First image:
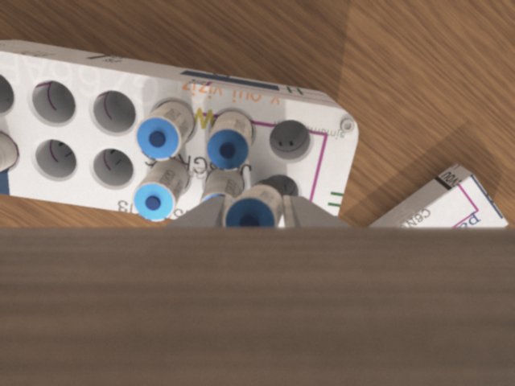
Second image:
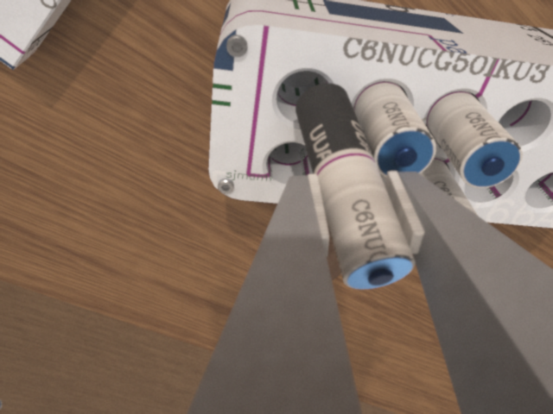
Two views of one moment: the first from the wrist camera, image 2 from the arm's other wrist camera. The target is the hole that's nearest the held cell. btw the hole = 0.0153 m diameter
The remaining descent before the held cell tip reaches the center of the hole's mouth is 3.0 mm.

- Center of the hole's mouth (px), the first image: [279, 194]
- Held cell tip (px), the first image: [268, 197]
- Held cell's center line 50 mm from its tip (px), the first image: [249, 222]
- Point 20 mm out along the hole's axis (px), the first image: [282, 216]
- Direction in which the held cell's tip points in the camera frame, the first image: [0.13, -0.12, 0.98]
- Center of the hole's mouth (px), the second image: [304, 100]
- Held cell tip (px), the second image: [321, 104]
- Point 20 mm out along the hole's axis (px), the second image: [312, 137]
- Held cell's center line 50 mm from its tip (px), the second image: [379, 274]
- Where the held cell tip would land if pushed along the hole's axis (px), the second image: [320, 99]
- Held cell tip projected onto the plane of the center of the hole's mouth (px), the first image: [268, 194]
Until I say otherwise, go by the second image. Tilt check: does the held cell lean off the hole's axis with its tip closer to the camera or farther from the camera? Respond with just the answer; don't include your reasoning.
Closer
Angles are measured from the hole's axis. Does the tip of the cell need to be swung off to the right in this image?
Yes.
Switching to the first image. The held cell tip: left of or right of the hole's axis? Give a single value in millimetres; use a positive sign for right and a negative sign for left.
-4.2
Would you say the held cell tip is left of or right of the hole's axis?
Left
